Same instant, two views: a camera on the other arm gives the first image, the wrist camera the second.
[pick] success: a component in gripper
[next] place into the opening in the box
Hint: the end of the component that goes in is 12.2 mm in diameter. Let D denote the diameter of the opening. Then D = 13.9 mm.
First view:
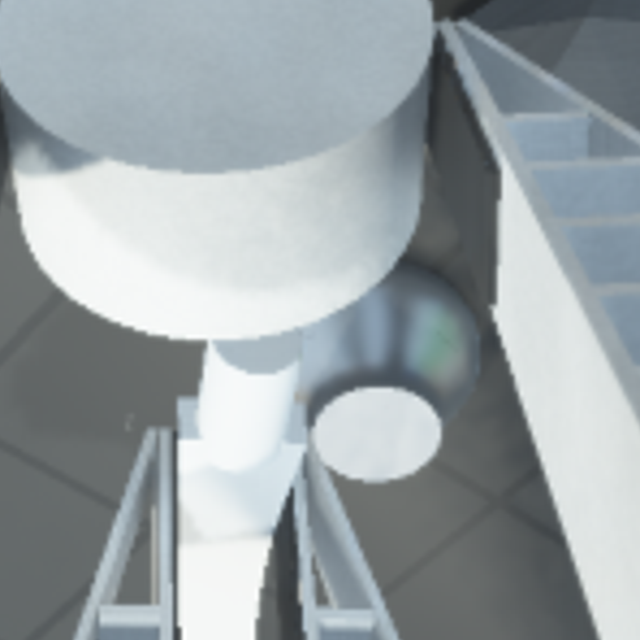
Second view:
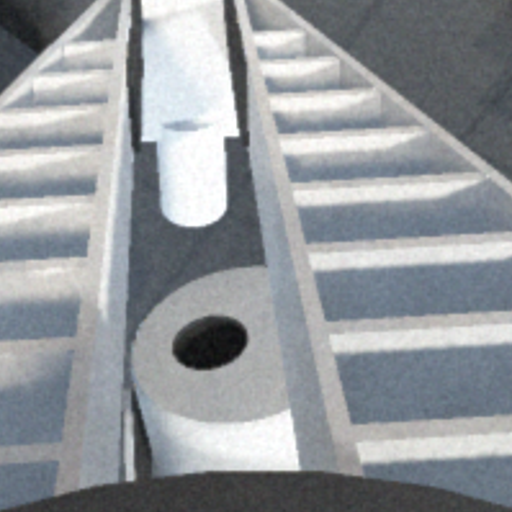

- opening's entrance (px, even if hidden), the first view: (275, 185)
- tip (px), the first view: (257, 338)
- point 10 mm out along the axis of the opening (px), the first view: (275, 246)
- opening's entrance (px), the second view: (209, 341)
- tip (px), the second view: (194, 208)
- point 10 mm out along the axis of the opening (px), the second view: (200, 301)
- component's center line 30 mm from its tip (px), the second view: (185, 63)
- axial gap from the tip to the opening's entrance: 29.5 mm
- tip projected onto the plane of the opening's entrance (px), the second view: (220, 331)
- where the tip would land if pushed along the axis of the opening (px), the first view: (253, 170)
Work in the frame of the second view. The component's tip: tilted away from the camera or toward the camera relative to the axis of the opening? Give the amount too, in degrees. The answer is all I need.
away, 1 degree
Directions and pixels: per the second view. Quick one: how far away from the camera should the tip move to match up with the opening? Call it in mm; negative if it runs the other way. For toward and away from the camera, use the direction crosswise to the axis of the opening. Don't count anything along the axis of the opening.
-2.3
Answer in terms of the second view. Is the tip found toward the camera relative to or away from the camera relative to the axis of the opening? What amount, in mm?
away, 2.3 mm
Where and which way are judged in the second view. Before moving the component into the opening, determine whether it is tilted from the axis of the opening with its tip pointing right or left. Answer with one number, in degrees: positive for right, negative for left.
-8
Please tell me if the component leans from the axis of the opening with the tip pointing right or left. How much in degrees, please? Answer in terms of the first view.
right, 8 degrees
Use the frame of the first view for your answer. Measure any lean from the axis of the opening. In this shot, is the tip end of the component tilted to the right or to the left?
It's tilted to the right.
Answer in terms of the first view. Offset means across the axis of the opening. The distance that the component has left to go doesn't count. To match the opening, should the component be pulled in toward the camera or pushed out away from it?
Pulled in
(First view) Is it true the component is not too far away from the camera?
No
